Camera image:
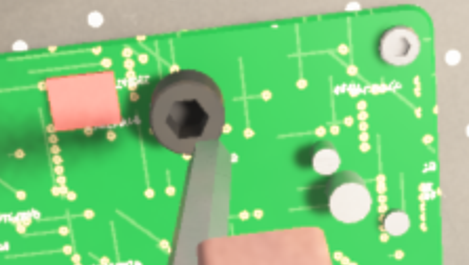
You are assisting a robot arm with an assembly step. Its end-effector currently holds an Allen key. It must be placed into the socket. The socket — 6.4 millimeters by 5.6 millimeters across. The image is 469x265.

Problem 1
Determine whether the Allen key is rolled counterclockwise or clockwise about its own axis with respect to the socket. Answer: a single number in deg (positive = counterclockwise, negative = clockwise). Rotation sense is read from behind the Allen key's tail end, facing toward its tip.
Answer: 0

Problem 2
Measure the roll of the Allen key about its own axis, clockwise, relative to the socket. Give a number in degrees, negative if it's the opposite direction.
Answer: 0

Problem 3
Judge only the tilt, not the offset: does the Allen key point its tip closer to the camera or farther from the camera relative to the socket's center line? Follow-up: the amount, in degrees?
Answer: Farther, 3°

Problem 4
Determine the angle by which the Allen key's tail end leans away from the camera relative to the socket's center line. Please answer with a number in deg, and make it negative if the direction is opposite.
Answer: -3

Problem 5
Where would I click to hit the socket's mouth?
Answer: (187, 119)

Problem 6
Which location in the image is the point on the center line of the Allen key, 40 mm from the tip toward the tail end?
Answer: (196, 260)

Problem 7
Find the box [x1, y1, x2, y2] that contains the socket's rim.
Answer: [166, 99, 208, 139]

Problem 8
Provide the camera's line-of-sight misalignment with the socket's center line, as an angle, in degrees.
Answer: 15°

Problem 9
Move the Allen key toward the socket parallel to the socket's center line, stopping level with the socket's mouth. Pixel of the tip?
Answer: (208, 120)
